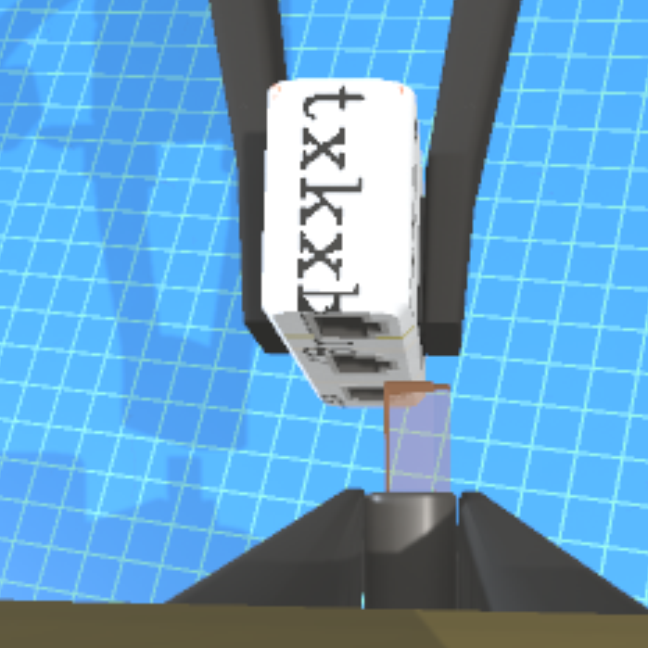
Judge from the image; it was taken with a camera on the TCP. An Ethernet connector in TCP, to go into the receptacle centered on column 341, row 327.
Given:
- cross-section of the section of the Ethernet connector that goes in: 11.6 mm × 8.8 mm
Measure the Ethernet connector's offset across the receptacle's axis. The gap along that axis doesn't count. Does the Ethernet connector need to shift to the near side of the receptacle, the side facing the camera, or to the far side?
far

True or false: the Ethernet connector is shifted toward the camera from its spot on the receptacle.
True

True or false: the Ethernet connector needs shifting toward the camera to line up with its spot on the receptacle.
False

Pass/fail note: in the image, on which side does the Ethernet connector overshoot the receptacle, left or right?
Right

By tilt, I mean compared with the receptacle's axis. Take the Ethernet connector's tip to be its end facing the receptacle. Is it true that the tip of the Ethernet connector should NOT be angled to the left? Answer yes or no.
yes
